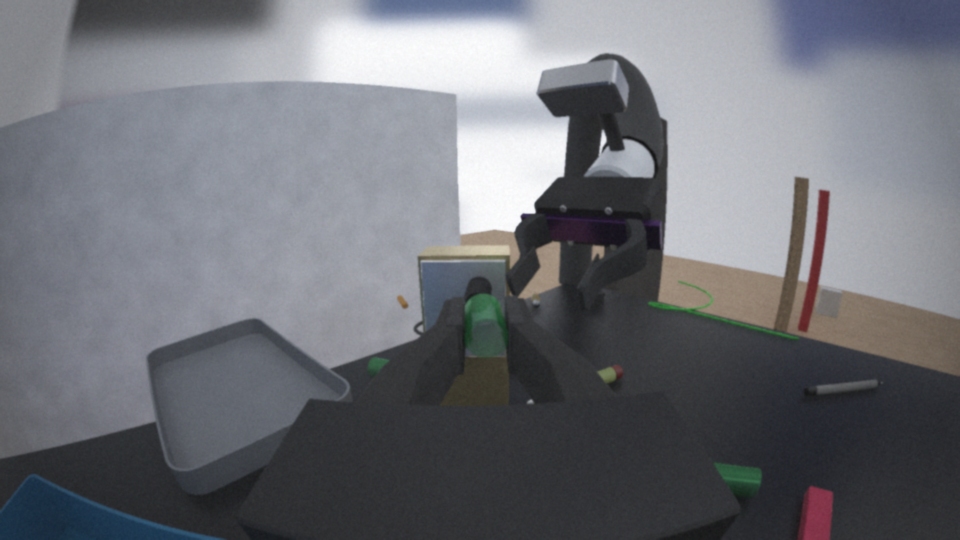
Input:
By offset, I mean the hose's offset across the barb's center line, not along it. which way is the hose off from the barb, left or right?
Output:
right
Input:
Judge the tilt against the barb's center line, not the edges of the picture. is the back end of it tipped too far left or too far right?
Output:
right
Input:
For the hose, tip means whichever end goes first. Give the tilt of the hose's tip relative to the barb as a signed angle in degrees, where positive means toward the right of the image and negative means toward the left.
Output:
-6°
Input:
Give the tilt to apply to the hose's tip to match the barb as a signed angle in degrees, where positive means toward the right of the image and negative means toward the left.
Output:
+6°
